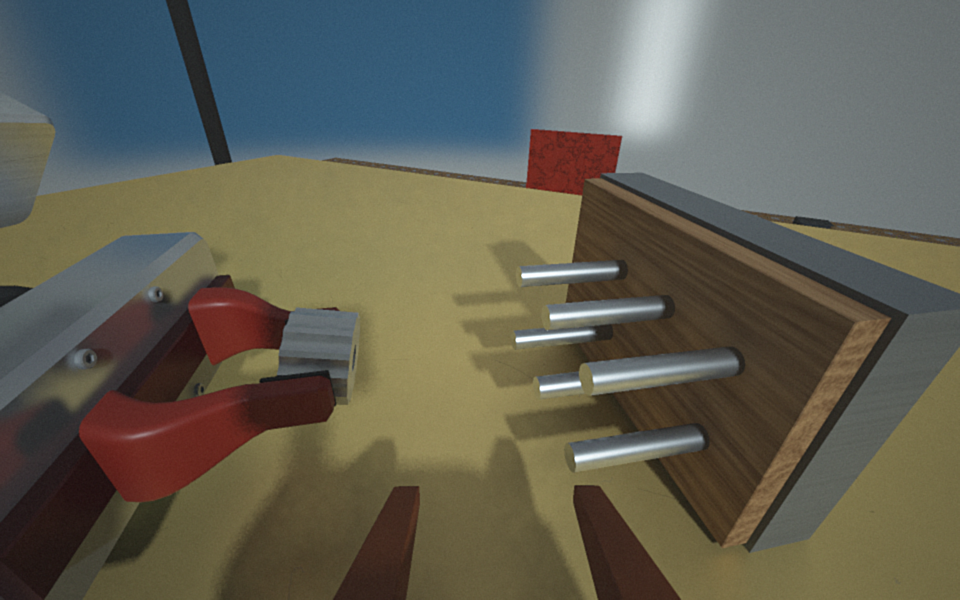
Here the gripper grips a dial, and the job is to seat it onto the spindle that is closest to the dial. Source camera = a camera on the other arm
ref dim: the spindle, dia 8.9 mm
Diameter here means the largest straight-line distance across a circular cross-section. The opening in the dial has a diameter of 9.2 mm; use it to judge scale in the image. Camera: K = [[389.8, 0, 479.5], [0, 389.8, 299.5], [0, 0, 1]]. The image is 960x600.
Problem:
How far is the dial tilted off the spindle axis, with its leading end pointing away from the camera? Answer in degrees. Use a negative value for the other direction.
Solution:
2
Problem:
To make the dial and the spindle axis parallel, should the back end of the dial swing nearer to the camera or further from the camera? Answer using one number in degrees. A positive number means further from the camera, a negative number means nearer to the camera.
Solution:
2
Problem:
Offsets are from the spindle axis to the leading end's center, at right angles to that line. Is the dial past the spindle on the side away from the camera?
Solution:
Yes
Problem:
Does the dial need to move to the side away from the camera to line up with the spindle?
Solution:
No
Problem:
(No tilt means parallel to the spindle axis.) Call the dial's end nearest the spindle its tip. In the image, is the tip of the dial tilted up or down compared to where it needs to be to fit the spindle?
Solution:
down
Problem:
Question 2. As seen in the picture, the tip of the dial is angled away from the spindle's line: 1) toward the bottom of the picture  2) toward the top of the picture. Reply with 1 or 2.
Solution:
1
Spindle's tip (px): [545, 317]
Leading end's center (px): [354, 358]
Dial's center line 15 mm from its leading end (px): [306, 355]
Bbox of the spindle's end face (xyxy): [541, 305, 550, 330]
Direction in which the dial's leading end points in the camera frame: [0.97, 0.10, 0.21]
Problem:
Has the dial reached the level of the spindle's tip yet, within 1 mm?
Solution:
No
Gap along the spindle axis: 66.3 mm
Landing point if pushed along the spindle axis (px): [541, 339]
